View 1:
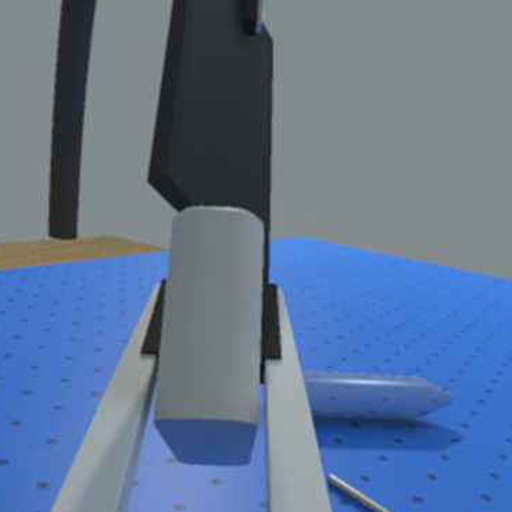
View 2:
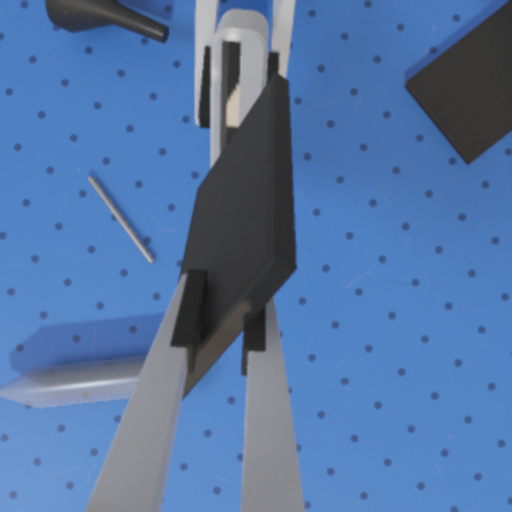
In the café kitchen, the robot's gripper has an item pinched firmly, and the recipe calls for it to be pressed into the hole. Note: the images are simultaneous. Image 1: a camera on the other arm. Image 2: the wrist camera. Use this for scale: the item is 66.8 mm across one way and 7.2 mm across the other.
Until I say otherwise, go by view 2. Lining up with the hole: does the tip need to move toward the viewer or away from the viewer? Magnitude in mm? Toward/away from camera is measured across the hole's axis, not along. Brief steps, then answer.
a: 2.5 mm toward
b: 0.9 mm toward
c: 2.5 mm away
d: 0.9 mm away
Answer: View 2: tip at (240, 137), hole at (229, 120)
View 1: tip at (215, 240), hole at (231, 269)
Let g be the gap along the axis, d the offset away from view 2's camera, and s the offset to the right in view 2
s ≈ 6.2 mm
In view 2 it looks 5.8 mm out along the axis: 0.29 g + 0.96 d - 0.03 s = 5.8
In view 1 it looks 9.6 mm out along the axis: 0.9 g - 0.44 d - 0.07 s = 9.6
Solving: g = 12.4 mm, d = 2.5 mm
Answer: a
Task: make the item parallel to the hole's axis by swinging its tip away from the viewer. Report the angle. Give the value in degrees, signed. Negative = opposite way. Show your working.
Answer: If it were straight, the item would be seen about 18° from end-on
It's seen about 24° from end-on
Its rear end leans 24 - 18 = 6° away from the viewer, so its tip points toward the viewer
Answer: 6
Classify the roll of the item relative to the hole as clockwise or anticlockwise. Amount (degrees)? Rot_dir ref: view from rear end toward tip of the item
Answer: clockwise, 30°
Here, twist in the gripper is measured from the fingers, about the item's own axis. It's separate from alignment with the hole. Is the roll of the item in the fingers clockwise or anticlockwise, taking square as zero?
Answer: clockwise
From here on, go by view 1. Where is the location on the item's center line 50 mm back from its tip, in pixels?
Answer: (223, 130)
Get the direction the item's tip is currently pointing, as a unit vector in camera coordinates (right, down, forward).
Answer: [-0.02, 0.90, -0.45]
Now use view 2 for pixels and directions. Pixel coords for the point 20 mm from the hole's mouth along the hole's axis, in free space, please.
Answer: (226, 134)
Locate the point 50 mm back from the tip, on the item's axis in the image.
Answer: (234, 190)
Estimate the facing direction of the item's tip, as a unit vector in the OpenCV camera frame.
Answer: [-0.02, -0.67, 0.74]
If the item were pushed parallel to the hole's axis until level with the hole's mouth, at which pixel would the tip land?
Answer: (241, 128)
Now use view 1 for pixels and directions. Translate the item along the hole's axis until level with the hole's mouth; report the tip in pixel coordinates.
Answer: (213, 273)
